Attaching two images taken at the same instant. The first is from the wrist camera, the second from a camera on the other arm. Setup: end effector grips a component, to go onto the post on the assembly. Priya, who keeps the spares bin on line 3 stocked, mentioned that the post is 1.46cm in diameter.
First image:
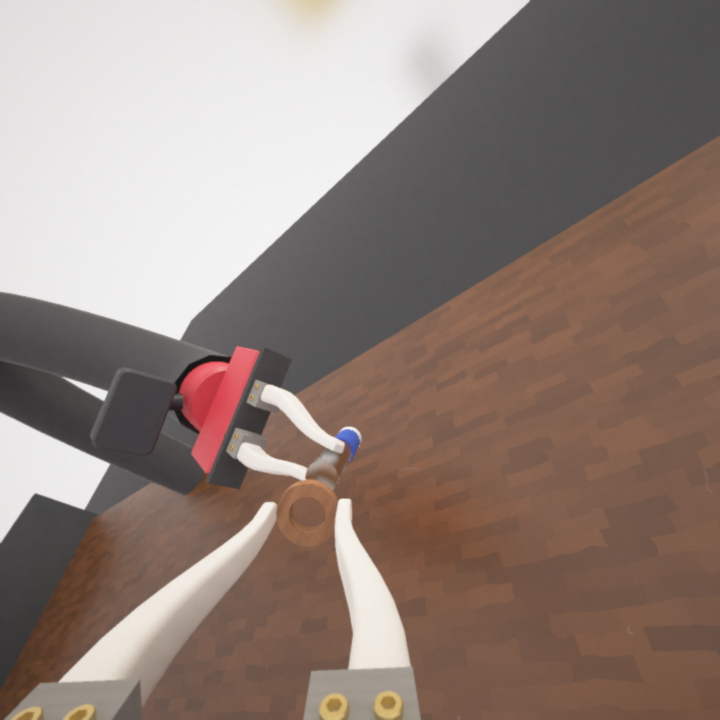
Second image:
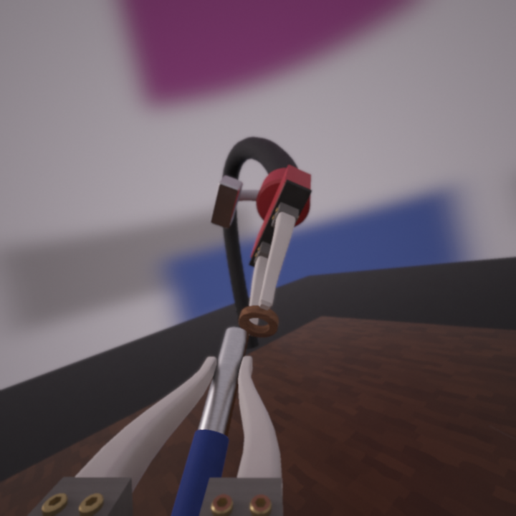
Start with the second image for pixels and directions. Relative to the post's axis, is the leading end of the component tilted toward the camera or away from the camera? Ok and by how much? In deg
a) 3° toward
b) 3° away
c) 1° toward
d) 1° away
a
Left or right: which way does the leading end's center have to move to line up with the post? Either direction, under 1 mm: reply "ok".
Left
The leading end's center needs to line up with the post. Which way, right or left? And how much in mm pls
11.5 mm left
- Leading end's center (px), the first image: (309, 509)
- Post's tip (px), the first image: (321, 477)
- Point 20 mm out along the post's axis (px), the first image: (311, 491)
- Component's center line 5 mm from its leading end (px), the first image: (307, 514)
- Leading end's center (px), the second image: (257, 325)
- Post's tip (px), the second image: (237, 334)
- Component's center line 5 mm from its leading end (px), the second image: (259, 319)
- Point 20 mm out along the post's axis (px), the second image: (243, 308)
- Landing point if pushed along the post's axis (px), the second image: (255, 336)
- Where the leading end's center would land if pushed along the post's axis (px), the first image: (314, 502)
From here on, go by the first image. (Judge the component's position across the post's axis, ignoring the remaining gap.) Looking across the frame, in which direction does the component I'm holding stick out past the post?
To the left.
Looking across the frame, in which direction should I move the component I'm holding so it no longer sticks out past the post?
To the right.
